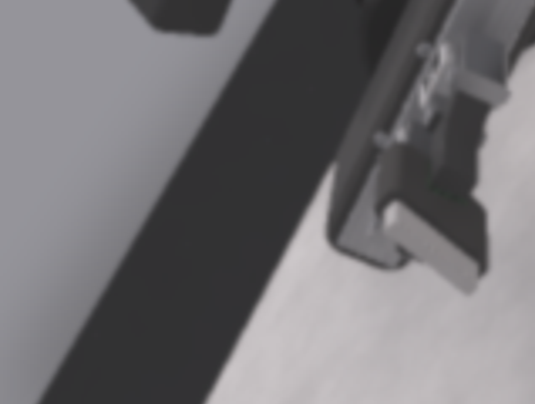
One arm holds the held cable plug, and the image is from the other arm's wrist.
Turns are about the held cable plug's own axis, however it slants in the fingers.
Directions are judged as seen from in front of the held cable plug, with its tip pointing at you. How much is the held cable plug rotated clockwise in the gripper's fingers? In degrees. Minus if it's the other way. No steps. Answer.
17
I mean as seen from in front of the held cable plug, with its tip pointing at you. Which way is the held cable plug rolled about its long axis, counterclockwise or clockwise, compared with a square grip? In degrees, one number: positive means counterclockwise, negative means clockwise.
-17
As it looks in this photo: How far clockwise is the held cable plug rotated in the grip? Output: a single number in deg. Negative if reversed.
17
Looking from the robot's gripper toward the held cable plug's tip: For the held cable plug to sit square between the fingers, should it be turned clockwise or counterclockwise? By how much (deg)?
17° clockwise
